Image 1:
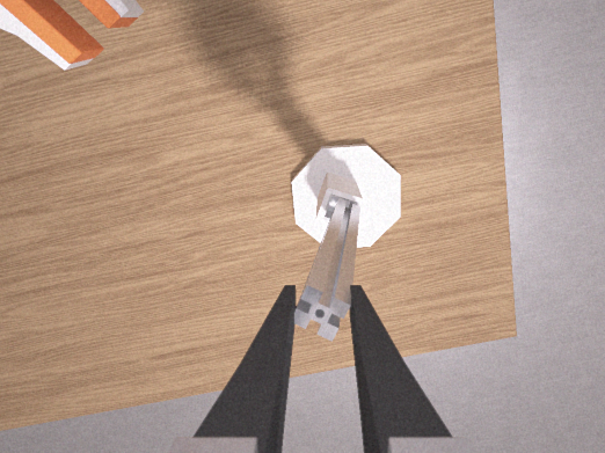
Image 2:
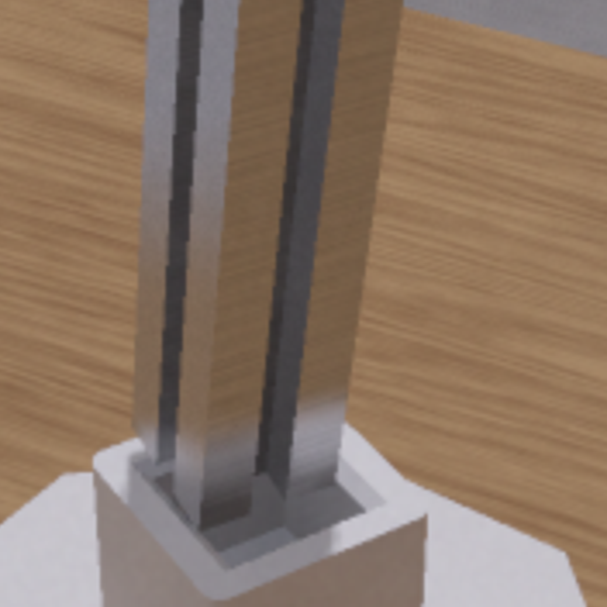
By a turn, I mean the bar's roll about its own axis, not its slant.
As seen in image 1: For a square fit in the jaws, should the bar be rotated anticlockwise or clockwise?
anticlockwise
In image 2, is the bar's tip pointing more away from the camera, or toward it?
away
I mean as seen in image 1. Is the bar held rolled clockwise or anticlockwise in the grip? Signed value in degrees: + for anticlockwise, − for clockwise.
-22
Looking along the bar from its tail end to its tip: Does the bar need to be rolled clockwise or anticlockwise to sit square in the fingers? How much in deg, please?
anticlockwise, 22 deg
